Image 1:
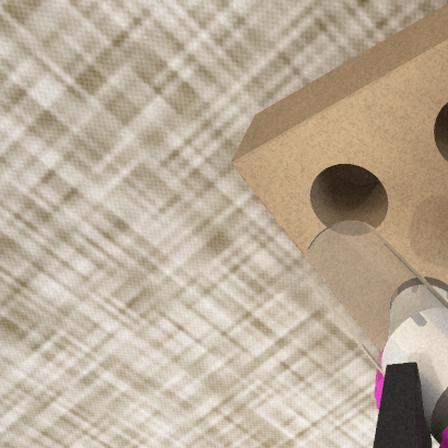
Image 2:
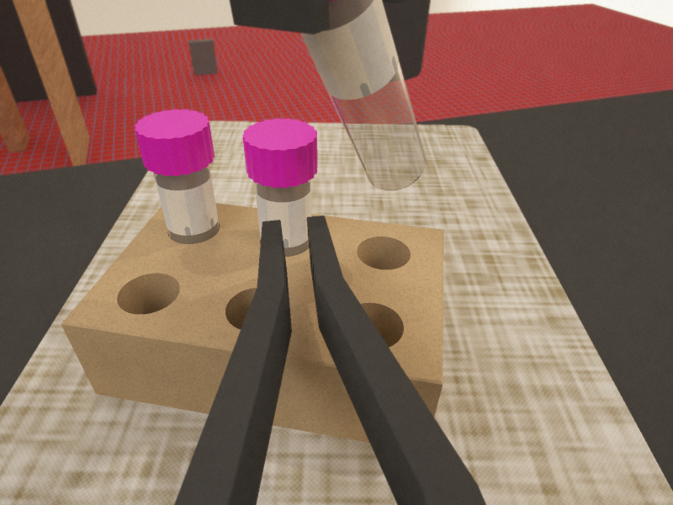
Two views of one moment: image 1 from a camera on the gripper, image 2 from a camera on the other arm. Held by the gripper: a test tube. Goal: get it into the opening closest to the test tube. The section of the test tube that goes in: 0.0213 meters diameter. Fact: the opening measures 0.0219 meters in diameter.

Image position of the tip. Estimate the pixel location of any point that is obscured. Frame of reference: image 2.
(396, 167)
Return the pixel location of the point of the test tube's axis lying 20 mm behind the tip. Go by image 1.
(380, 298)
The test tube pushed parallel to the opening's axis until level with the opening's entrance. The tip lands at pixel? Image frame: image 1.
(356, 191)
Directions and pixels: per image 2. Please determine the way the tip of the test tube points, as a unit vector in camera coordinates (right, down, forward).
[0.34, 0.48, 0.81]
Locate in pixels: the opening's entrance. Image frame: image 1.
(349, 200)
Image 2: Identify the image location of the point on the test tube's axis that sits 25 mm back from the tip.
(377, 116)
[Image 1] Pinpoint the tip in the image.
(344, 258)
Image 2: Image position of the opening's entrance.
(383, 252)
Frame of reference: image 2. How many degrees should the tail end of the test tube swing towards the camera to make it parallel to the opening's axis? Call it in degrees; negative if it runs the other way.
-23
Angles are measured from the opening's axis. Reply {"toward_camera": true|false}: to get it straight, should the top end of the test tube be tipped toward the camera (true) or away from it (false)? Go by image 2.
{"toward_camera": false}
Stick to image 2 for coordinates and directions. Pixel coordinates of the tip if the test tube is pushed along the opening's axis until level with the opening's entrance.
(386, 257)
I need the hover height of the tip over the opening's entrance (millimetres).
40.5
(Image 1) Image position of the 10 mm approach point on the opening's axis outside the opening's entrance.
(346, 215)
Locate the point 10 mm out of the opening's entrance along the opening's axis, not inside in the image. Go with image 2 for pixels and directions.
(385, 232)
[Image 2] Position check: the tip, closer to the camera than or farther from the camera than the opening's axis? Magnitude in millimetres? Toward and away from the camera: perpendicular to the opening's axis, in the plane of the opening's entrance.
3.3 mm closer
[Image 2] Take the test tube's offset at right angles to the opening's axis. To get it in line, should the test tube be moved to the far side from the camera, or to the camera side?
To the far side from the camera, 3.3 mm.
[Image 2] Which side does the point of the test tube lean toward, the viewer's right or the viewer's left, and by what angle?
The viewer's right, 18°
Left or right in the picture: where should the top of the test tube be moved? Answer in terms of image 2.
Right
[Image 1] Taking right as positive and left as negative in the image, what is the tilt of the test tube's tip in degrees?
-29°
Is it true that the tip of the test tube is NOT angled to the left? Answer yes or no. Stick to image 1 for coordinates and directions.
no
